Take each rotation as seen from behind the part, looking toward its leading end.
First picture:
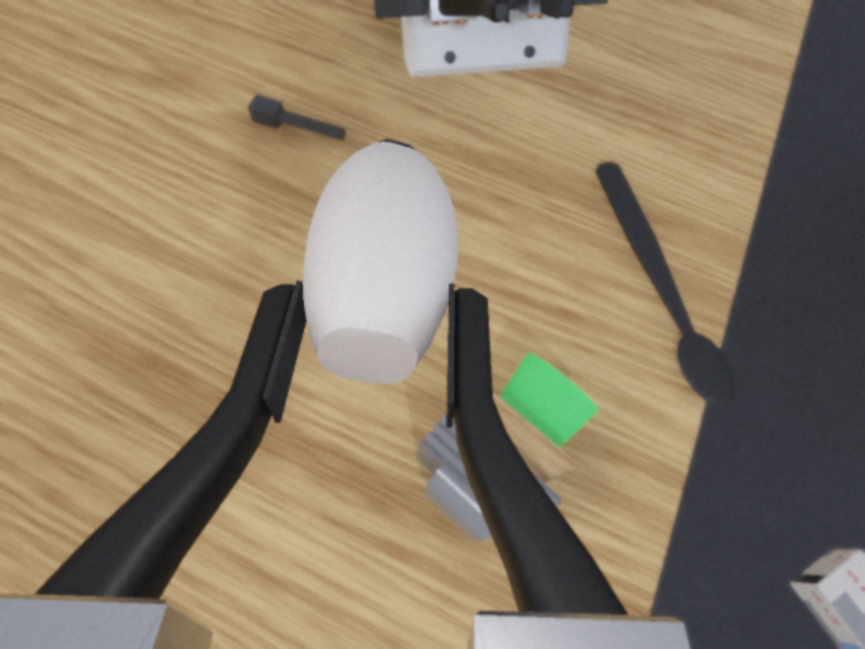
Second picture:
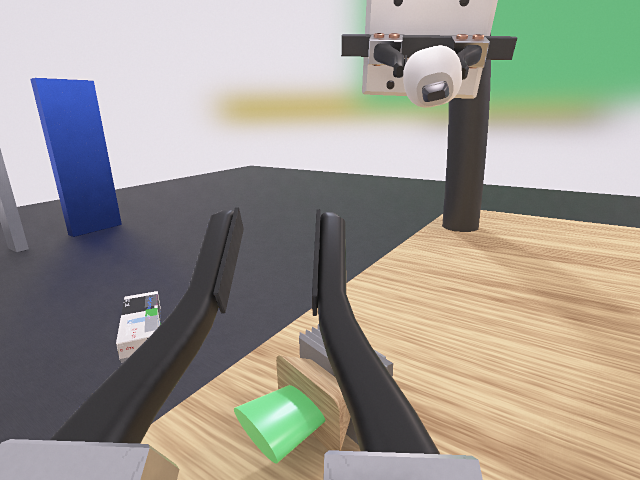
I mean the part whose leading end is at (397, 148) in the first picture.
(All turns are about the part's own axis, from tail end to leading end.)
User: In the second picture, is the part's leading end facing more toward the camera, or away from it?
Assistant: toward
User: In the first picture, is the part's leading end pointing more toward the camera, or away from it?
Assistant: away
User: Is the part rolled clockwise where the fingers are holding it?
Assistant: yes
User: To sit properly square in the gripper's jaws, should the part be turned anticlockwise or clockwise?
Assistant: anticlockwise
